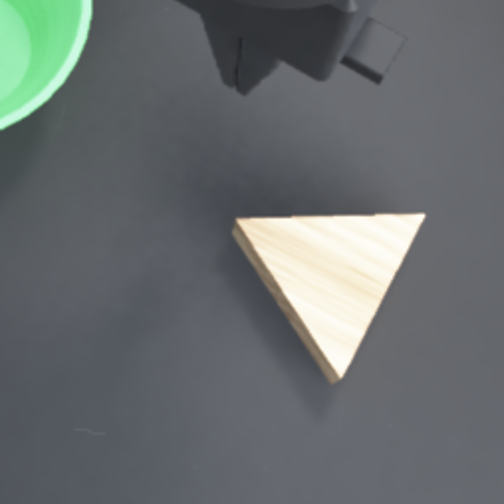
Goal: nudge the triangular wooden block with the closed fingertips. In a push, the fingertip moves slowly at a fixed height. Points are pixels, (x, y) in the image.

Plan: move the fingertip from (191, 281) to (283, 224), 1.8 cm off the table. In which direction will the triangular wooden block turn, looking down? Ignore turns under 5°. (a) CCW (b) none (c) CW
c

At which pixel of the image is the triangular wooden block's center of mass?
(329, 275)

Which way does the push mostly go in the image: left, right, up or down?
right
